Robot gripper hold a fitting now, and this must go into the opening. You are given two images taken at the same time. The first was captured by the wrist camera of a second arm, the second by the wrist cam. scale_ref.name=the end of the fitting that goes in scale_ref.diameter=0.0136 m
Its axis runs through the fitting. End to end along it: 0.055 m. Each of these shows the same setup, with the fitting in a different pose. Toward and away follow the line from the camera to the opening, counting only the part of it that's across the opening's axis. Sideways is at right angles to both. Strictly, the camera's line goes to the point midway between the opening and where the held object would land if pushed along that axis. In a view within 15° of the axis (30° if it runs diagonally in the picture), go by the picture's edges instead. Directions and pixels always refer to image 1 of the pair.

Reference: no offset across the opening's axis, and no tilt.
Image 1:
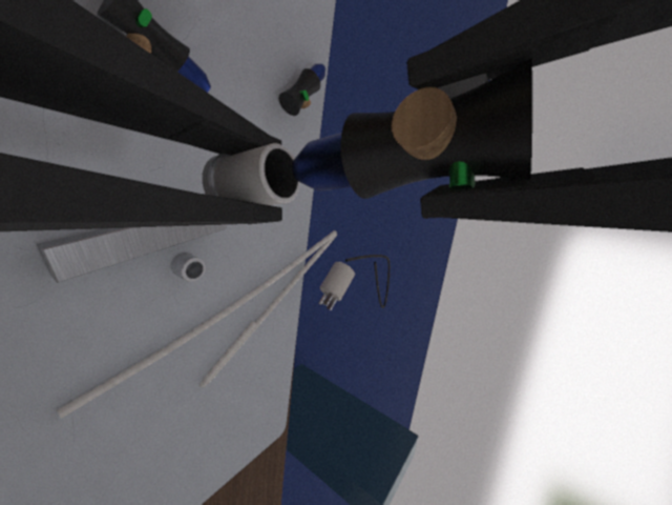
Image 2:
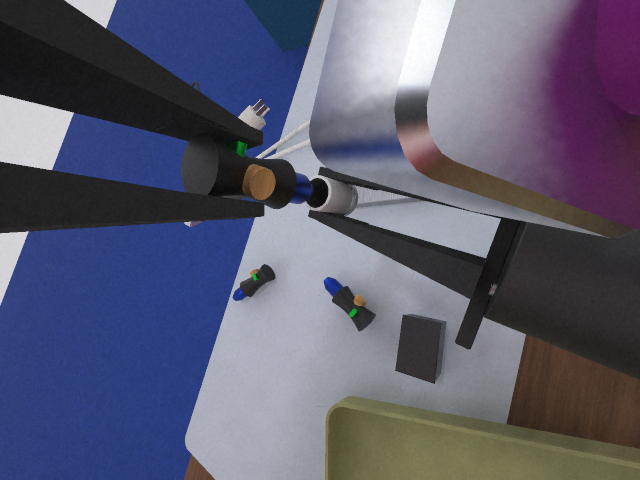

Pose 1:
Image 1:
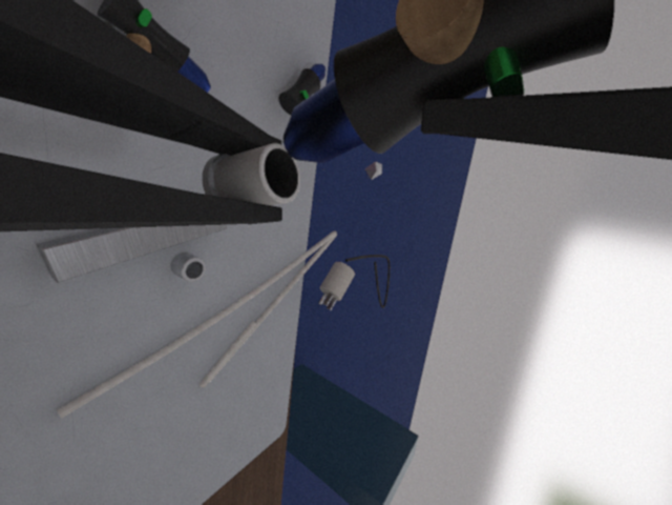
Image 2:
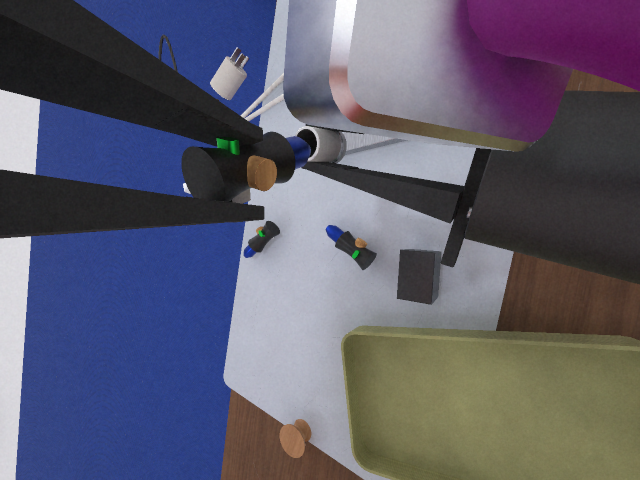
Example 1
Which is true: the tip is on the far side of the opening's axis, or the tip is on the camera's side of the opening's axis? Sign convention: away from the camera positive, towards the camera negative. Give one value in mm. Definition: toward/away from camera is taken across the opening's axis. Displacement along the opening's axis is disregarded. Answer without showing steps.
-9.1
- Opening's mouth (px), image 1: [282, 173]
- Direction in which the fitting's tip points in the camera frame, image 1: [-0.79, 0.20, 0.58]
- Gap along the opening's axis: 14.1 mm
